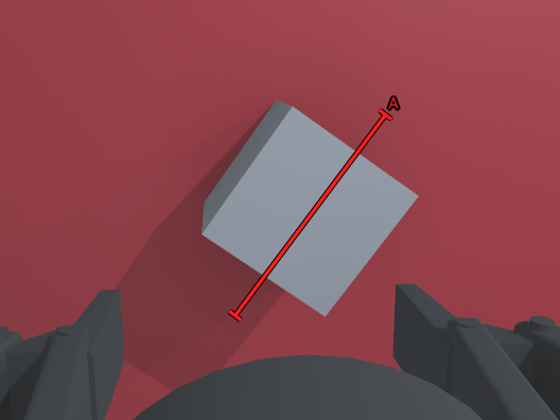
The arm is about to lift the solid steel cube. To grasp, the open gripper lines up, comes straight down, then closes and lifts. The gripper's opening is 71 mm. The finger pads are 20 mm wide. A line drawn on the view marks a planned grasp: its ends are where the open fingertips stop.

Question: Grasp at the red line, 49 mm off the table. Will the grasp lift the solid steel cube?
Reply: No.
